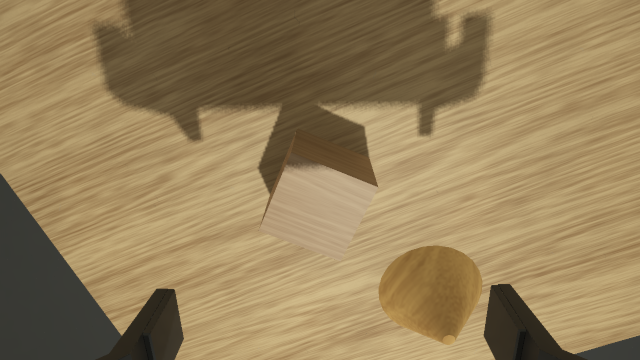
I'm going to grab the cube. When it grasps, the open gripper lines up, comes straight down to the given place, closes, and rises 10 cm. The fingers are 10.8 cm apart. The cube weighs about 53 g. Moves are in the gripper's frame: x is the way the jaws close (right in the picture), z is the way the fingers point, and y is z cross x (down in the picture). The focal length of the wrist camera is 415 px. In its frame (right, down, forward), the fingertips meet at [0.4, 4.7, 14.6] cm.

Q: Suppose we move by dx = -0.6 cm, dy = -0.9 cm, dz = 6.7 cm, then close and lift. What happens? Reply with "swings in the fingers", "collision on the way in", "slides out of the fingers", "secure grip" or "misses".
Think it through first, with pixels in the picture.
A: Open fingertips: [209, 209] and [428, 205]
Their height above the table: 4.1 cm
Way in: clear.
The fingers overlap it by 0.4 cm from their tips.
Width at the pads: 5.7 cm
Once gripped, the pads press on it about 10° from head-on.
Weight: about 53 g
Center of mass: [317, 191], 0.1 cm horizontally from the middle of where it's gripped
The pads can hold that.
Answer: secure grip

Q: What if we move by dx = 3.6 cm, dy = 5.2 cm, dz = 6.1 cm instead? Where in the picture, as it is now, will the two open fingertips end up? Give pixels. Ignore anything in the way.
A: [297, 317] and [501, 314]

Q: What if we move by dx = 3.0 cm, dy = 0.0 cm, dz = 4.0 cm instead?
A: [277, 253] and [524, 249]
